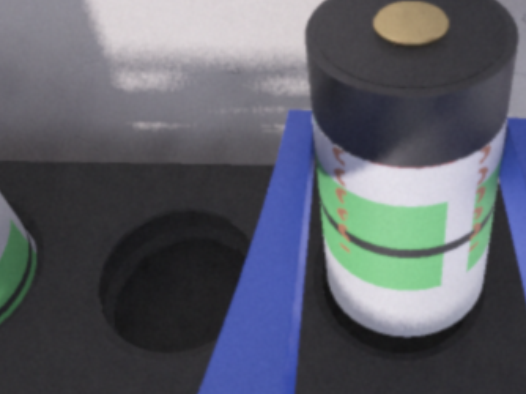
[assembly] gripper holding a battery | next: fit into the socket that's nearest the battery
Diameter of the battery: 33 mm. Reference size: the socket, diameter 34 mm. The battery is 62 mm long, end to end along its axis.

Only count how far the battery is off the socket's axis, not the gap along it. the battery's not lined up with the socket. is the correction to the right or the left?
to the left

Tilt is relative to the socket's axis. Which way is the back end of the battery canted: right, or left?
It's canted left.

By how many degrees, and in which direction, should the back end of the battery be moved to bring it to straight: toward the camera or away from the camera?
10°, toward the camera

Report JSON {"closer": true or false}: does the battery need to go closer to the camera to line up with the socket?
{"closer": false}

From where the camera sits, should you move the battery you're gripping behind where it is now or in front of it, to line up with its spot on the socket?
Behind

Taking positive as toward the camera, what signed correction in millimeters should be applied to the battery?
-0.7 mm
